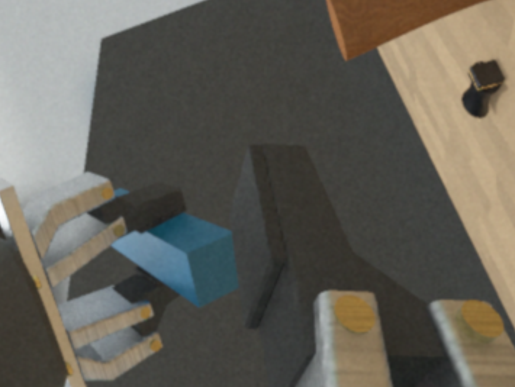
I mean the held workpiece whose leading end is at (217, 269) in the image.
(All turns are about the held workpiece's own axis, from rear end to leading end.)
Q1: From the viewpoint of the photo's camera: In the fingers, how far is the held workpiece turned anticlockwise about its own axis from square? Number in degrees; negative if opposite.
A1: -4.0
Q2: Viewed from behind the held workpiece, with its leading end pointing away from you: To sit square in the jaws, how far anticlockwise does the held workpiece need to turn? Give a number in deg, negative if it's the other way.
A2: -4.0
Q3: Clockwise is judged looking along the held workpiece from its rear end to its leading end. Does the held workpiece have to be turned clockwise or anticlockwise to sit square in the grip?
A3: clockwise
